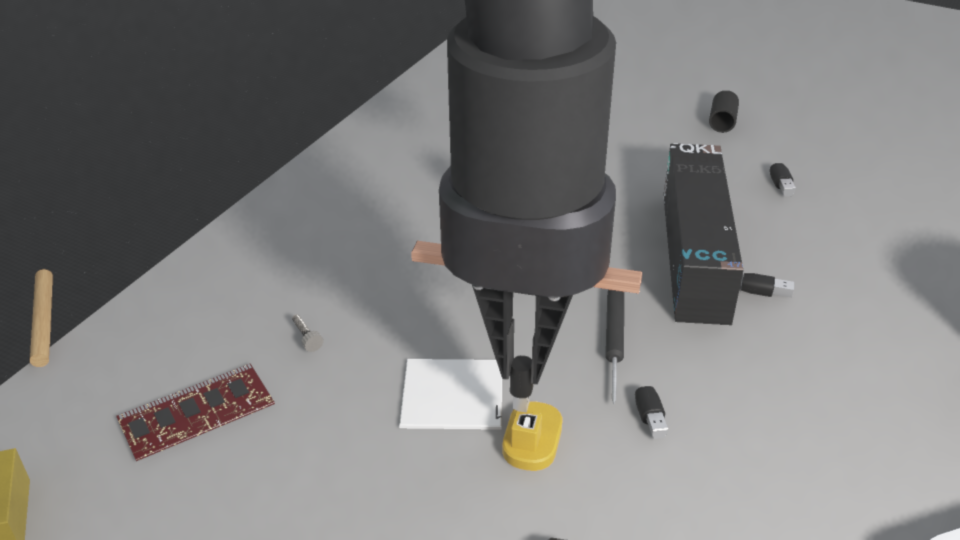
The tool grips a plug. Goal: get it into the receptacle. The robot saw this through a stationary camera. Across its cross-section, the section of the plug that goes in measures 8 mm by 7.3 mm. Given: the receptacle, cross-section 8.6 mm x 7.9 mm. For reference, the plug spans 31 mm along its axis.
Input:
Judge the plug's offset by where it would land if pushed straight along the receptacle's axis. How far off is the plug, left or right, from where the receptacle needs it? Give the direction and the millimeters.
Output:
3 mm left
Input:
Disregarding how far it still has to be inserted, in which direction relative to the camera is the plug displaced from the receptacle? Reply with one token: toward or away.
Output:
away
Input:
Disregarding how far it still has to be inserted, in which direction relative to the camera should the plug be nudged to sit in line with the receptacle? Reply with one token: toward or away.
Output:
toward
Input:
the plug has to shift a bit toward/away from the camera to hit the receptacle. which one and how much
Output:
toward, 7 mm
